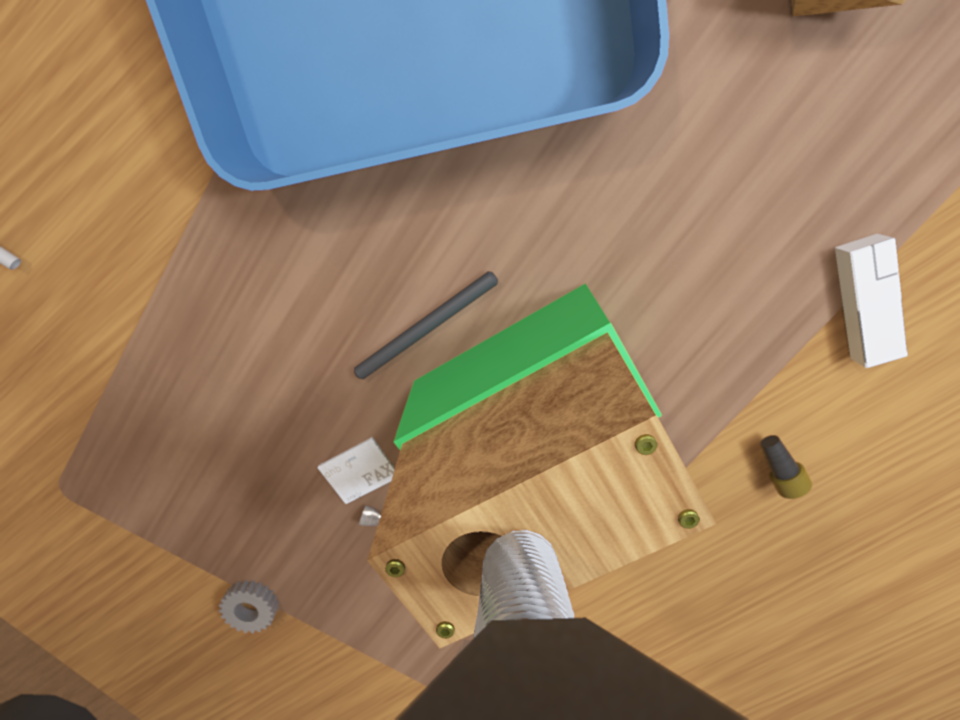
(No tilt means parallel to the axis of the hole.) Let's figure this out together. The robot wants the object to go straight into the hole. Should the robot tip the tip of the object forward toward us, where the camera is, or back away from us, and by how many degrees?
Forward toward us, 22 degrees.
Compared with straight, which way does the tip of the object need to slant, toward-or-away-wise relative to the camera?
Toward the camera
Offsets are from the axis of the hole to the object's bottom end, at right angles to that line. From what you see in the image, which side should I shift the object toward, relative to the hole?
The left
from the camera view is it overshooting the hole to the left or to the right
to the right
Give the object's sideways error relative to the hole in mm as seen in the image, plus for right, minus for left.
+10.3 mm
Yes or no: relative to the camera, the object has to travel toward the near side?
No
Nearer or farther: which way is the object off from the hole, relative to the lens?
Nearer
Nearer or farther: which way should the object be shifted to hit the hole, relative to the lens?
Farther
